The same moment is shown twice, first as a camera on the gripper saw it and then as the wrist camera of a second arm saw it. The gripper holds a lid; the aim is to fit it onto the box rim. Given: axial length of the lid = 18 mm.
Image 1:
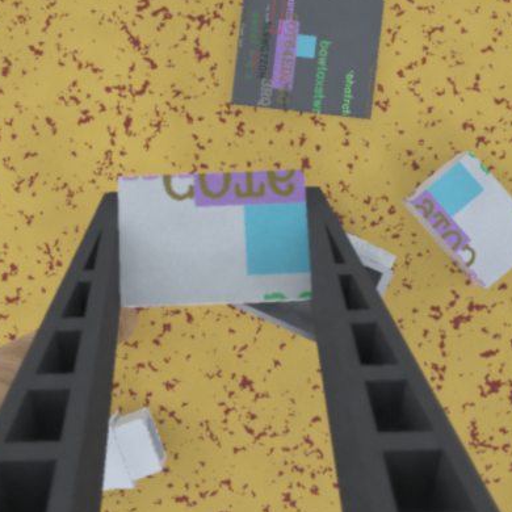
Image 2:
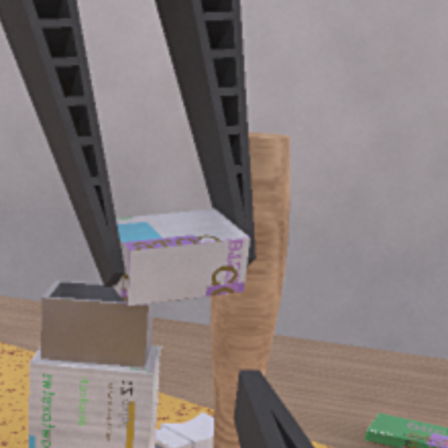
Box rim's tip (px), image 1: (305, 285)
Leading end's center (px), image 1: (213, 245)
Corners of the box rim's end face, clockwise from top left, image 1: (257, 211), (393, 271), (354, 360), (218, 298)
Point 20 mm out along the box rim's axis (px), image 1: (311, 297)
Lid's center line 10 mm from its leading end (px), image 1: (213, 240)
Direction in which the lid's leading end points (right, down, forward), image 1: [0.00, 0.17, 0.98]
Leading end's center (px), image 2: (171, 282)
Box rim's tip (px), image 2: (99, 292)
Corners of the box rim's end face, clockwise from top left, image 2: (55, 280), (155, 287), (148, 305), (41, 297)
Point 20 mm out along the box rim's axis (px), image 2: (102, 229)
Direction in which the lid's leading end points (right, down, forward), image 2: [0.00, 0.86, 0.50]
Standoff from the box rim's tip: 5.0 mm
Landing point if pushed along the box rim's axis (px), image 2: (170, 297)
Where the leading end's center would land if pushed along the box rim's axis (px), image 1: (215, 243)

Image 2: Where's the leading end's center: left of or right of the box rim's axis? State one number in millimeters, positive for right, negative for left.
22.1

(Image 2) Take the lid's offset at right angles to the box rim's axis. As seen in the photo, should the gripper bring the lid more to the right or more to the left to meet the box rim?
It should bring it more to the left.

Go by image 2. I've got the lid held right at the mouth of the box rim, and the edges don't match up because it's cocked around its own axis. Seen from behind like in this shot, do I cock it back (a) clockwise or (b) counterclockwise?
a

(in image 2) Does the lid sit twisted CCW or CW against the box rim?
It sits twisted 26° CCW.

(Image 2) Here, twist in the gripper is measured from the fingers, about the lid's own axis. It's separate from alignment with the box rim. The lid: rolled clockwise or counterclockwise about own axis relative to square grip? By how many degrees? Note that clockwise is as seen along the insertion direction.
1 deg counterclockwise

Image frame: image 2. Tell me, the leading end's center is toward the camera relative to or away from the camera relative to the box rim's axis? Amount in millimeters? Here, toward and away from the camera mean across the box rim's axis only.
2.6 mm toward

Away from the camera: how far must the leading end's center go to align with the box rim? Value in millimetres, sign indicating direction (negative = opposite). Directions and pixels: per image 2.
2.6

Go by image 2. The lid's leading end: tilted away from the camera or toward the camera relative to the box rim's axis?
Away

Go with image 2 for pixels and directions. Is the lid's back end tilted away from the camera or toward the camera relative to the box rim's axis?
Toward

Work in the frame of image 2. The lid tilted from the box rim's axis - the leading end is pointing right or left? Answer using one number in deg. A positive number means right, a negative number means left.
0

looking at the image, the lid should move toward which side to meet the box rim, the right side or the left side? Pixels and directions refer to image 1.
the right side

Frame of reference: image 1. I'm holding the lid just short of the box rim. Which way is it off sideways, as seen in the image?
Left.
